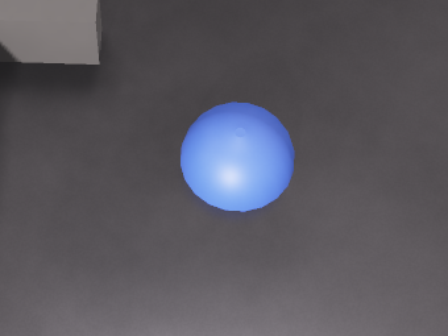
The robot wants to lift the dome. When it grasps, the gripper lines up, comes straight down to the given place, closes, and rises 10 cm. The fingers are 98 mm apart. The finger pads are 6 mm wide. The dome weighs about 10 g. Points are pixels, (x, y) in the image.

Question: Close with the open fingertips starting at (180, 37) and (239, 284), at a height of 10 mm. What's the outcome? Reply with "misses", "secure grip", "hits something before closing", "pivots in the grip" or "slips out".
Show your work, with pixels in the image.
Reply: Way in: clear.
The fingers overlap it by 9 mm from their tips.
They meet a corner or a slope.
That's too steep for friction to hold.
Answer: slips out
